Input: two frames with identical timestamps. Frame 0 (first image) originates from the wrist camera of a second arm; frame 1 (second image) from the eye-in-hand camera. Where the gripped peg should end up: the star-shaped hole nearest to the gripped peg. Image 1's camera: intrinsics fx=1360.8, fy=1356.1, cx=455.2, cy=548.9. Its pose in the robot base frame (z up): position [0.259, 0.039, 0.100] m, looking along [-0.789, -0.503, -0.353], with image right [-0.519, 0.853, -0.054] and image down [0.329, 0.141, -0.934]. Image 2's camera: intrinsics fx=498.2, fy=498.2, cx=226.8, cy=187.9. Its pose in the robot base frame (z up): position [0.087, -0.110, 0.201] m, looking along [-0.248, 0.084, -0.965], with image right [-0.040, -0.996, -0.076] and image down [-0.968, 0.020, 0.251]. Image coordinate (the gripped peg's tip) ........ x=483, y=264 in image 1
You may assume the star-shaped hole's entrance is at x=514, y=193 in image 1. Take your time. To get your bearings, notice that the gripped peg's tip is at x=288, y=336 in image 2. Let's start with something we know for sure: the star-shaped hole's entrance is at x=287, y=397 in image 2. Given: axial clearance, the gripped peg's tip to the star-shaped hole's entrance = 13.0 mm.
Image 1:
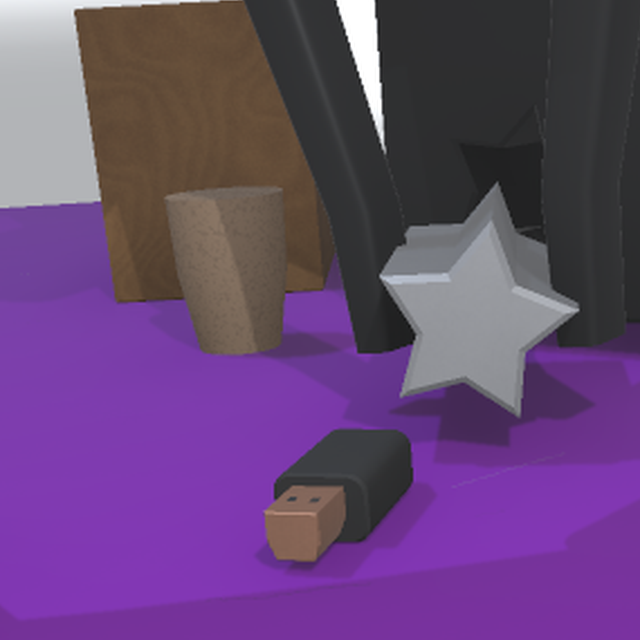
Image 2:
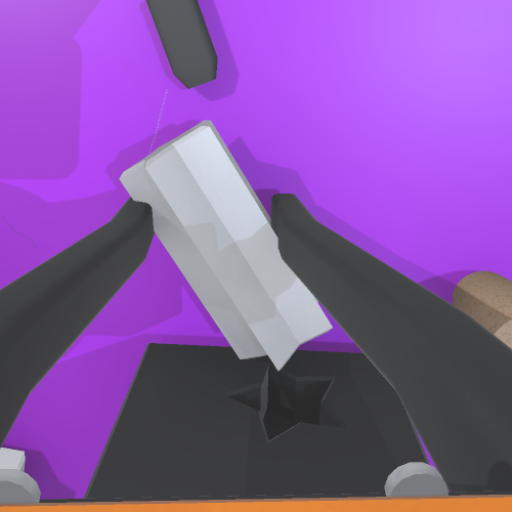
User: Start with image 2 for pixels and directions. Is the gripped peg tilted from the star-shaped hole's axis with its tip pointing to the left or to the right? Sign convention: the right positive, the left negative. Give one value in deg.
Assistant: 31
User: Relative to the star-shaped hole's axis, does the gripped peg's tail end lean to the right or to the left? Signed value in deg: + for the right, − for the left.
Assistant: -31
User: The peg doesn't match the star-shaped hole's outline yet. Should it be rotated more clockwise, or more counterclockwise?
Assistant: It should be rotated more clockwise.
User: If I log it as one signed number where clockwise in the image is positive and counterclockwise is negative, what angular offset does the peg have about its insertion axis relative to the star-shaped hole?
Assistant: -6°
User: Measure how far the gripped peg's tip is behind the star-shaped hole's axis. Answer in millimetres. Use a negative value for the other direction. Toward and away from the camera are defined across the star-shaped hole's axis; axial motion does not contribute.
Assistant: 13.8
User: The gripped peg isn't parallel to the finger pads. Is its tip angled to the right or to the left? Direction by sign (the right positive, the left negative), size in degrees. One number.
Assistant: 32
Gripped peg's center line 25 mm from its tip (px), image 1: x=480, y=281
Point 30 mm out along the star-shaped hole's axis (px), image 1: x=438, y=210
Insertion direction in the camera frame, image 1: [0.56, -0.32, 0.76]
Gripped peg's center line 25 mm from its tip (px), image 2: x=250, y=275
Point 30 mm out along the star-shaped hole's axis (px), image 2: x=291, y=309
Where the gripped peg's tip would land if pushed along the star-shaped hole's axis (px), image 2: x=287, y=370
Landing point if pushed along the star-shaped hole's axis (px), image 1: x=514, y=255
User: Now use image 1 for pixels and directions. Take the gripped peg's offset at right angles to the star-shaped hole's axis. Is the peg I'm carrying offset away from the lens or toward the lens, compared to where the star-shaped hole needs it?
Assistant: It's offset away from the lens.
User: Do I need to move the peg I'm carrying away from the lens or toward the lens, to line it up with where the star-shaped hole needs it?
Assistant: I need to move it toward the lens.
